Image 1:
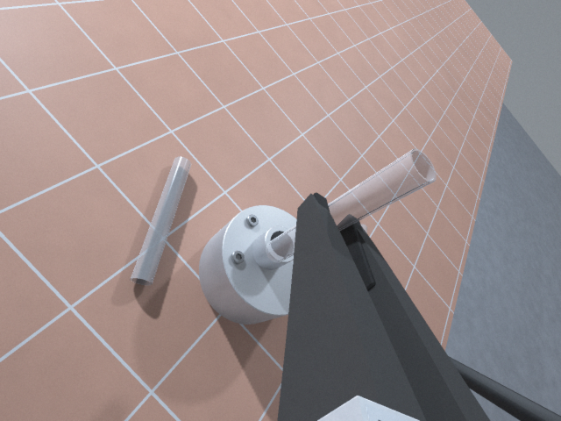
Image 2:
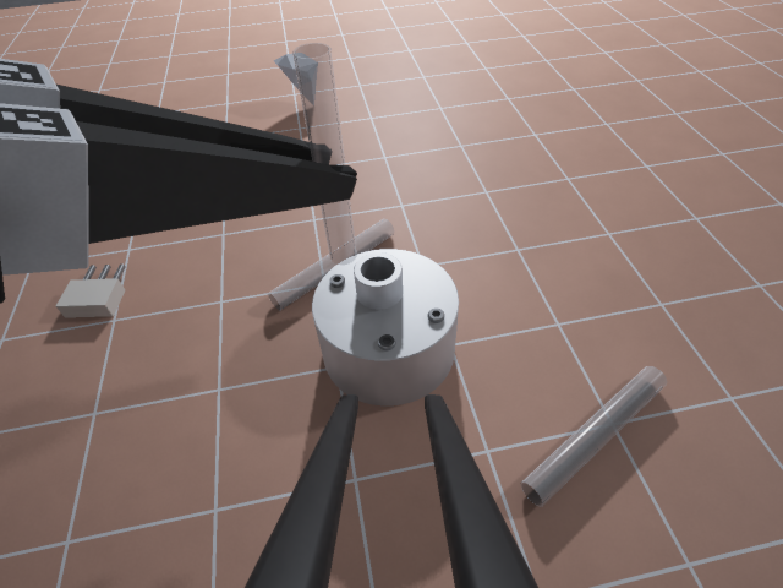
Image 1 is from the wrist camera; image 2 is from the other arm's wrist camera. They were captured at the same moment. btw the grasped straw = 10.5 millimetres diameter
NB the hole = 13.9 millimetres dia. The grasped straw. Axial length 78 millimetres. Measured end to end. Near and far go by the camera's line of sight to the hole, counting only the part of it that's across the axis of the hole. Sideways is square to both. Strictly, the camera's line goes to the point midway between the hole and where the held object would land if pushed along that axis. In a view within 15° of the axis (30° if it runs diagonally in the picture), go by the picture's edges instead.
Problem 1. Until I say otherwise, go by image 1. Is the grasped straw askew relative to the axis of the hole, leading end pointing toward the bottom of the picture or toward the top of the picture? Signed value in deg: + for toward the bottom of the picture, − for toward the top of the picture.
0
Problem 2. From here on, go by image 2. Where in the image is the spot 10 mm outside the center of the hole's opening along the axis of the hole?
(376, 250)
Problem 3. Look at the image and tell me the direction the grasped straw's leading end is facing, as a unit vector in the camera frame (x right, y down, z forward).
[0.04, 0.67, 0.74]
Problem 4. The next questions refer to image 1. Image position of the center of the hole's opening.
(282, 243)
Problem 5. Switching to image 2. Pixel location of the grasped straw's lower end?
(343, 255)
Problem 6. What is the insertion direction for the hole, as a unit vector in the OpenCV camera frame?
[0.04, 0.67, 0.74]
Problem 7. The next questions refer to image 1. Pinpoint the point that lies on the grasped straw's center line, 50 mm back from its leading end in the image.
(352, 206)
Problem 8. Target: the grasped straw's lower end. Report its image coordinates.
(275, 251)
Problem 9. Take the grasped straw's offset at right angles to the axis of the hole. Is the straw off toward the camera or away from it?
toward
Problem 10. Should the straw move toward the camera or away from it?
away
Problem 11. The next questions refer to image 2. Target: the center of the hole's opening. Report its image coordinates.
(377, 268)
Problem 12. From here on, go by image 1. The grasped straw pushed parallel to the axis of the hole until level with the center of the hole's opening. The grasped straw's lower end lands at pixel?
(265, 257)
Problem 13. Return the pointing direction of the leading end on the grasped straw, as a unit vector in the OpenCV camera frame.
[-0.53, 0.40, 0.75]
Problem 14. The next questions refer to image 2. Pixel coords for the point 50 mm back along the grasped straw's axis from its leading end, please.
(325, 140)
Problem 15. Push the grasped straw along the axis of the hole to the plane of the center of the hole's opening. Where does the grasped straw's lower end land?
(345, 271)
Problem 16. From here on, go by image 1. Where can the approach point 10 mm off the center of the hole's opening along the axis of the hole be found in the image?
(293, 237)
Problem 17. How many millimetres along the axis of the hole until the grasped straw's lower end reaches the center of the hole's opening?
8.9 mm
